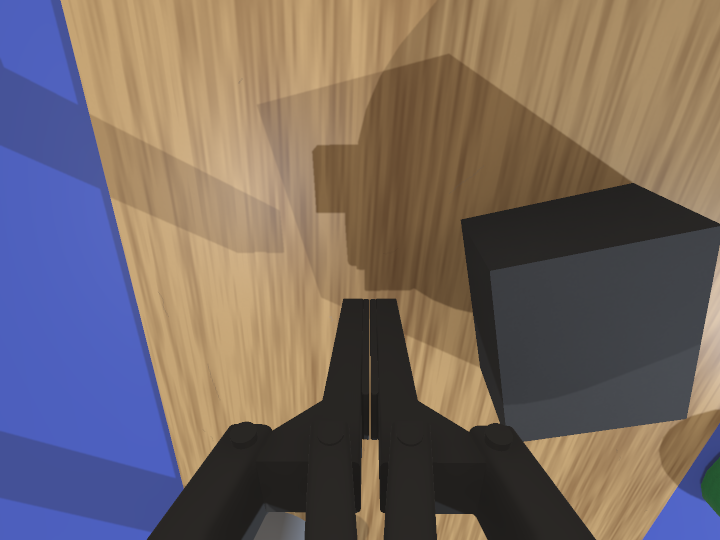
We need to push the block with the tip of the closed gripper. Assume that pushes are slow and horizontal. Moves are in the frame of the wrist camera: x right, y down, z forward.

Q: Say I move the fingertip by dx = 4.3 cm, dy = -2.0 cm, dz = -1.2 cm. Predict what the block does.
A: It slides, and turns clockwise by about 30° (seen from above).

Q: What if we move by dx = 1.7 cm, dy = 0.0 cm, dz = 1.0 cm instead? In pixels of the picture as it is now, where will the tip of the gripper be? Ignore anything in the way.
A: (423, 316)

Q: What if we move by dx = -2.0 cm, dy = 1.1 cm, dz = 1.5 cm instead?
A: (306, 346)

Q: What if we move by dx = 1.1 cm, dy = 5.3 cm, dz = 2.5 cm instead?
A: (398, 459)

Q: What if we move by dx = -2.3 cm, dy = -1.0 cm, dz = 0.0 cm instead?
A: (288, 283)
